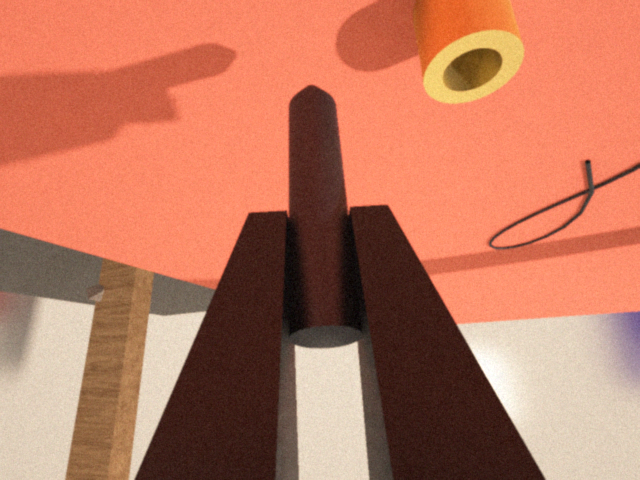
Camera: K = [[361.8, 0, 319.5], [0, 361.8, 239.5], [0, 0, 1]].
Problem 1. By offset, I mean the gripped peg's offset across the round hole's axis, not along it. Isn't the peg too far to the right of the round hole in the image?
No
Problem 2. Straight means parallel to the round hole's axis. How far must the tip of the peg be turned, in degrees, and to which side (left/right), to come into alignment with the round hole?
4 degrees, right
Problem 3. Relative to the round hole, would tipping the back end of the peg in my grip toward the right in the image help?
No
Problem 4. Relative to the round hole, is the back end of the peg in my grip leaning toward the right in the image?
Yes
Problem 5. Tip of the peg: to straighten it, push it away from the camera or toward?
Toward
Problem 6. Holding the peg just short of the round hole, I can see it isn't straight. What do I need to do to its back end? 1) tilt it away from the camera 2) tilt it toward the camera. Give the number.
1
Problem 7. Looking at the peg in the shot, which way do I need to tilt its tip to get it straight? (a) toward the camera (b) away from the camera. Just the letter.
a
